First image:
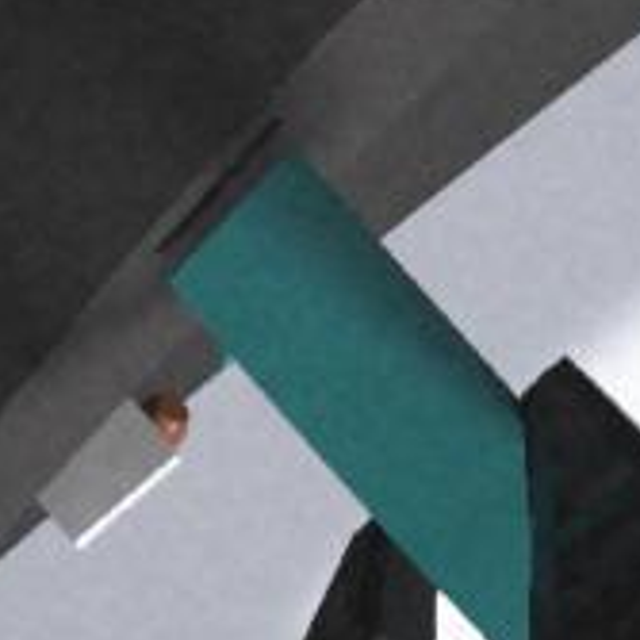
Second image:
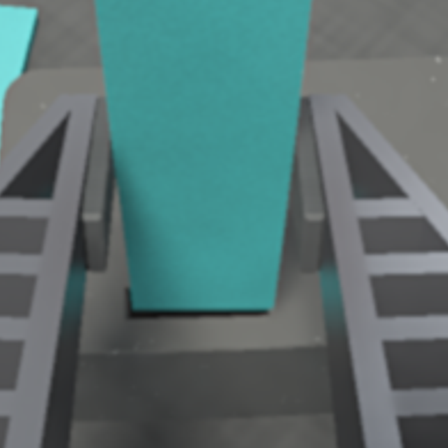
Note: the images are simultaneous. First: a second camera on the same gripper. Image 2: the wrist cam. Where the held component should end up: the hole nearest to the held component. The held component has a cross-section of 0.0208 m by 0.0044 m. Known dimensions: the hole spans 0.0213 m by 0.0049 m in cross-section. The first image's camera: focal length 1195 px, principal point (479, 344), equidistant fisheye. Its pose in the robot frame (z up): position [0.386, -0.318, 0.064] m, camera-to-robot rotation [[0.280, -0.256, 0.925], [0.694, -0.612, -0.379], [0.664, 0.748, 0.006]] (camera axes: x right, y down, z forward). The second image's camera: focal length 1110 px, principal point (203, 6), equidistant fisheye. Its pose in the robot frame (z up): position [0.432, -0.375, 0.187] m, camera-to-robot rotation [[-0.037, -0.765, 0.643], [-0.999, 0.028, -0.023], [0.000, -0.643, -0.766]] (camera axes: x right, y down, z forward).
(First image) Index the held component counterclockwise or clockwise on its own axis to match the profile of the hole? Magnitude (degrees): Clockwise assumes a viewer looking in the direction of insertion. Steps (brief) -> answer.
Across its tip, its midline runs from (175, 277) to (292, 152)
Matched to the hole, that would run from (177, 276) to (291, 153)
So it's rolled about 2° clockwise
=> 2 degrees counterclockwise
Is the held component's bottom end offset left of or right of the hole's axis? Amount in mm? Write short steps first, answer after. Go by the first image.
Tip at (232, 216), hole at (220, 186)
Gap along the axis ≈ 3.6 mm
Pushed straight in, it lands at (211, 193)
Its miss has a component of 10.8 px left
Scale that way ≈ 8.97 px/mm
Offset = 10.8 / 8.97 = 1.2 mm
=> 1.2 mm left
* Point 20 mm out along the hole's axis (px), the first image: (337, 320)
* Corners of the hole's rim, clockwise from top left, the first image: (270, 122), (290, 118), (175, 244), (153, 252)
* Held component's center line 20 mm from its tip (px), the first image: (350, 351)
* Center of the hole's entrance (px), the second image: (196, 301)
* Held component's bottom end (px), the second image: (203, 296)
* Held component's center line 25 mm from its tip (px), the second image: (203, 215)
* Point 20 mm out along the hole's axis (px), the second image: (196, 240)
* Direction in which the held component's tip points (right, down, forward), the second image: [0.00, 0.64, 0.77]
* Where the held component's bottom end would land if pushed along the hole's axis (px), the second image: (203, 306)
